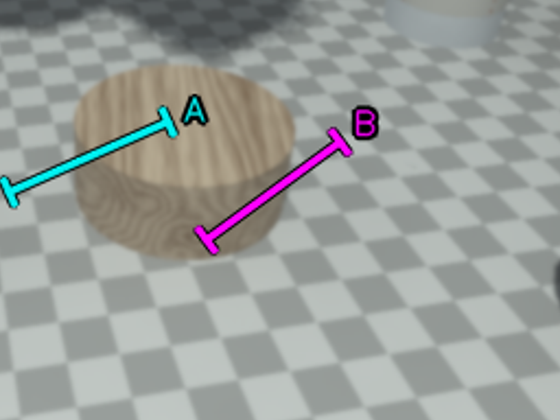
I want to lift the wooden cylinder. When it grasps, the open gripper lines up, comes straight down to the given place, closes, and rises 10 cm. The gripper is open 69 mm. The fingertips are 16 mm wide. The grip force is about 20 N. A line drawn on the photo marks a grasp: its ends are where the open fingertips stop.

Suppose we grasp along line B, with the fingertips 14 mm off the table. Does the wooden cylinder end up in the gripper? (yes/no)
no
